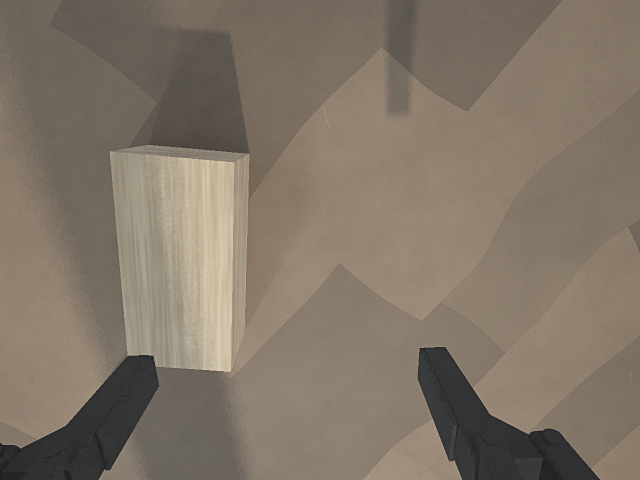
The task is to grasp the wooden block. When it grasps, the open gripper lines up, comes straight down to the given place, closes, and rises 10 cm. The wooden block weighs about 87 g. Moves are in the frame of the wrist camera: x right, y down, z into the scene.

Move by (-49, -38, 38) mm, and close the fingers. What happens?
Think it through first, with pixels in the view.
Open fingertips: (88, 258) and (291, 253)
Their height above the table: 14 mm
Way in: clear.
The fingers overlap it by 20 mm from their tips.
Width at the pads: 46 mm
Once gripped, the pads press on it about 5° from head-on.
Weight: about 87 g
Center of mass: (189, 258), 1 mm horizontally from the middle of where it's gripped
The pads can hold that.
Answer: It's held firmly, and lifts cleanly.

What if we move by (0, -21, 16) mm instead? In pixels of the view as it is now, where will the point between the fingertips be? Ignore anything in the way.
(290, 302)

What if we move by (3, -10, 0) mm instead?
(294, 338)

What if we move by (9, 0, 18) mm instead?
(313, 352)

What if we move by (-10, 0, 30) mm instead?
(271, 343)

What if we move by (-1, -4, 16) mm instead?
(288, 343)

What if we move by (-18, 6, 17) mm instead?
(246, 368)

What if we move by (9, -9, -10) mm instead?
(312, 349)
